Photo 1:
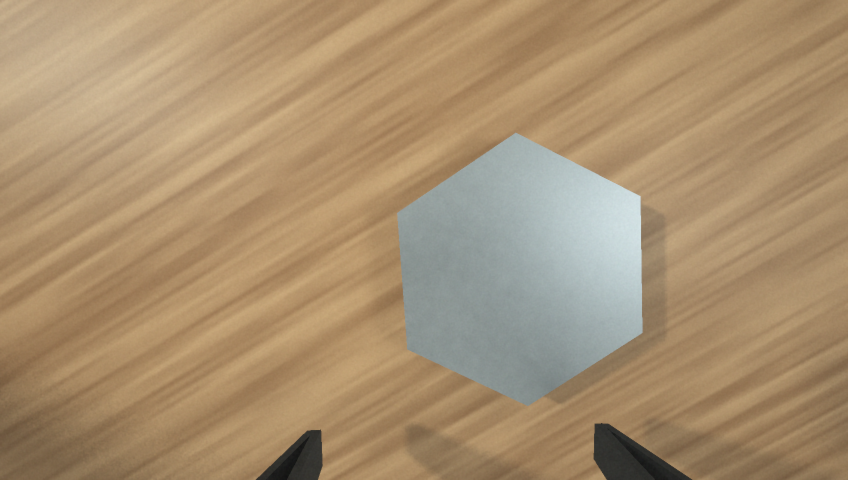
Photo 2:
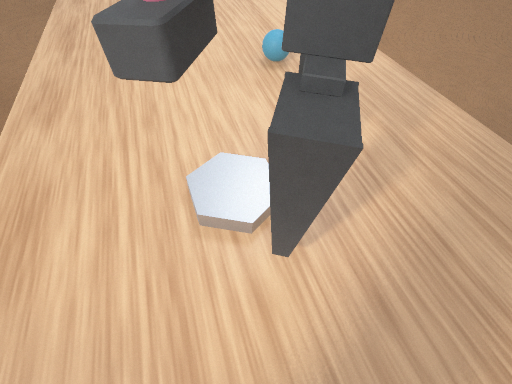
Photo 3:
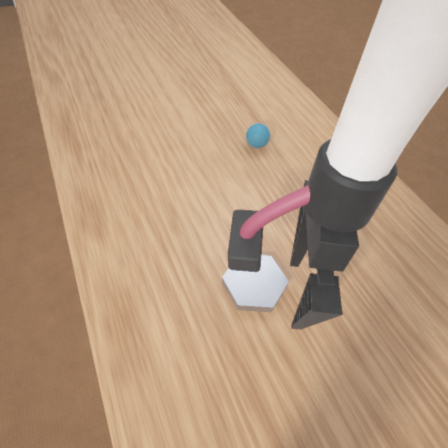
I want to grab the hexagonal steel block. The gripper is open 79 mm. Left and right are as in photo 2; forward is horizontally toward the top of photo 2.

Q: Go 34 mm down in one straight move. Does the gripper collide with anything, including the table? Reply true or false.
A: true
